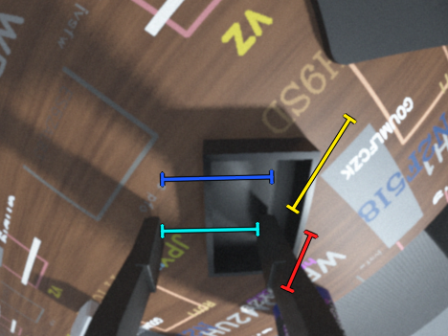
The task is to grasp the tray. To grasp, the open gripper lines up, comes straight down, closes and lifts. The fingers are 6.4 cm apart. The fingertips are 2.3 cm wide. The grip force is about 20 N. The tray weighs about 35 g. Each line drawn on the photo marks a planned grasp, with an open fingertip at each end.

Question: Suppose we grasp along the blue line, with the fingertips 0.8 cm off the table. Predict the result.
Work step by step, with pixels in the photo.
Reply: Open fingertips: [162, 179] and [271, 176]
Way in: clear.
The fingers overlap it by 1.4 cm from their tips.
Width at the pads: 0.4 cm
Once gripped, the pads press on it head-on.
Weight: about 35 g
Center of mass: [254, 212], 3.9 cm horizontally from the middle of where it's gripped
The pads can hold that.
Answer: It's held firmly, and lifts cleanly.
